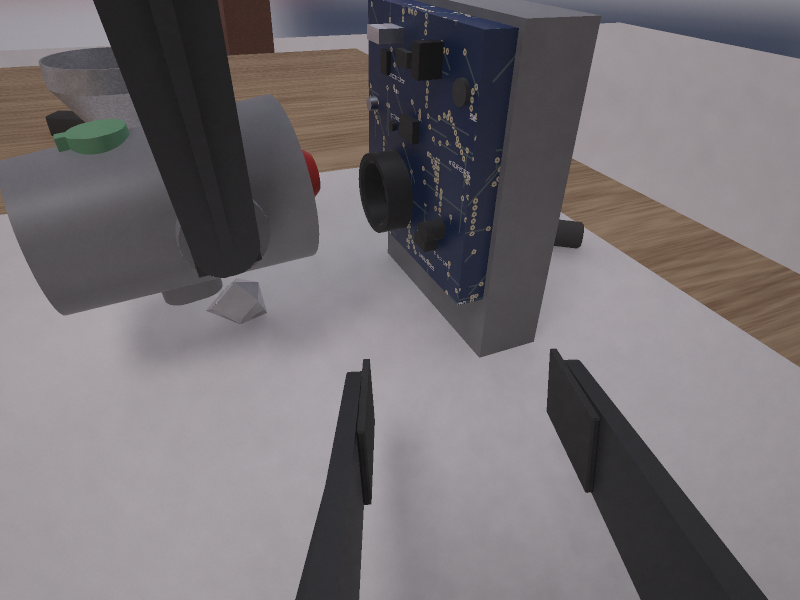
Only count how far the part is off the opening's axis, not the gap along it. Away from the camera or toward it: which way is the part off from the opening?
toward

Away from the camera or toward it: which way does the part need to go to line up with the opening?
away

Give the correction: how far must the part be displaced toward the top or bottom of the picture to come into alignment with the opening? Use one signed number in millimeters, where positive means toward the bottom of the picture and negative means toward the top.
+10 mm

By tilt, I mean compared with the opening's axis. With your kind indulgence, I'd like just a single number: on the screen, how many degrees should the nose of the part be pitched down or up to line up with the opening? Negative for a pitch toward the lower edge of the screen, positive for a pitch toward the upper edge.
-6°

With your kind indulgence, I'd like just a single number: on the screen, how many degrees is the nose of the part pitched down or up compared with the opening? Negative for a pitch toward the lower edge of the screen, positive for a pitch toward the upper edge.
+6°

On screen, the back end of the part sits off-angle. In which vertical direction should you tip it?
Up
